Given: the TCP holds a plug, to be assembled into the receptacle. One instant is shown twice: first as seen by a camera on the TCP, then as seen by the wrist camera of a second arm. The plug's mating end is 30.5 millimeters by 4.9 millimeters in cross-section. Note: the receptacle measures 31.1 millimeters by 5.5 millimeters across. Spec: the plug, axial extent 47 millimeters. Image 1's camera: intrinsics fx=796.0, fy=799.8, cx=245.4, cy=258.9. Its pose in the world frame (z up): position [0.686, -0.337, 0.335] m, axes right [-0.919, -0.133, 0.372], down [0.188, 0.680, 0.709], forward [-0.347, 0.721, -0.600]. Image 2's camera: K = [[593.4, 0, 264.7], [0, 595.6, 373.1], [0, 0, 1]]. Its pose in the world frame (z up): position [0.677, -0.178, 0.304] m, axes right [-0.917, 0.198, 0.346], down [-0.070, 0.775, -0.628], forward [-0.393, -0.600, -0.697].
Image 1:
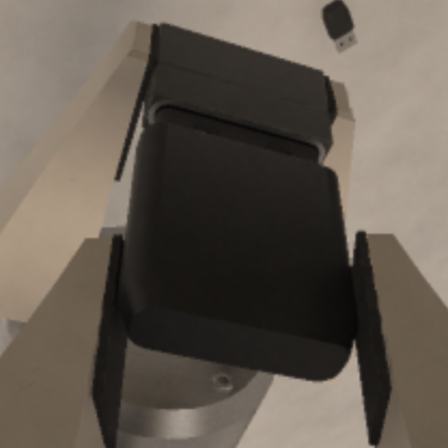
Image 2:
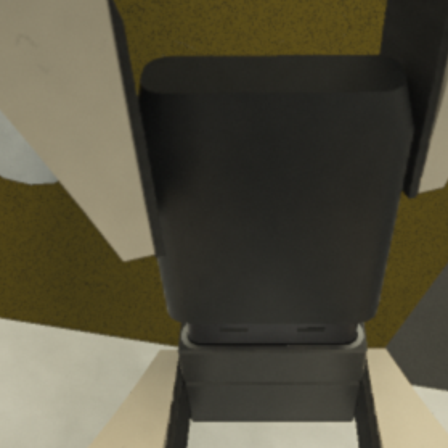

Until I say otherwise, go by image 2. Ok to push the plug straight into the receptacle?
Yes. It's lined up and straight, so push it straight in.
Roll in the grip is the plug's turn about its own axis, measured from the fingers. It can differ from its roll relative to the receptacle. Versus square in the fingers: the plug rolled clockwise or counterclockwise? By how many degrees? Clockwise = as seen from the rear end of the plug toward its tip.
Clockwise, 19.6 degrees
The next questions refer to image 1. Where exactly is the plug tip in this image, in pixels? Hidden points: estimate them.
(238,137)
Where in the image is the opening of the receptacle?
(238,136)
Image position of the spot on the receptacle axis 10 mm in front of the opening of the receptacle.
(238,172)
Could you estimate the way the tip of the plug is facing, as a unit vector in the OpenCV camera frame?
[-0.02, -0.73, 0.69]
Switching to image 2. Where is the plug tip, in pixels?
(272,333)
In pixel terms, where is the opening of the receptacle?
(272,333)
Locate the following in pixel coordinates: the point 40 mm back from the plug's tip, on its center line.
(272,125)
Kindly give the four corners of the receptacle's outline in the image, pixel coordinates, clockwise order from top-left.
(189,323), (355,322), (358,345), (186,345)
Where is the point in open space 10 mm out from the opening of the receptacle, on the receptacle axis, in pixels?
(272,294)
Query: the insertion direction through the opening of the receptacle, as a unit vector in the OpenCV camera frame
[0.01, 0.61, 0.79]
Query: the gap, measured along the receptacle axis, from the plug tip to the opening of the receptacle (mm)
0.2 mm
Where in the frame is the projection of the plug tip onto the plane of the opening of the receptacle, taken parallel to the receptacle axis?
(272,334)
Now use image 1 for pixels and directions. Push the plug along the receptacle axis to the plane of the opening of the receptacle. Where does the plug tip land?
(238,136)
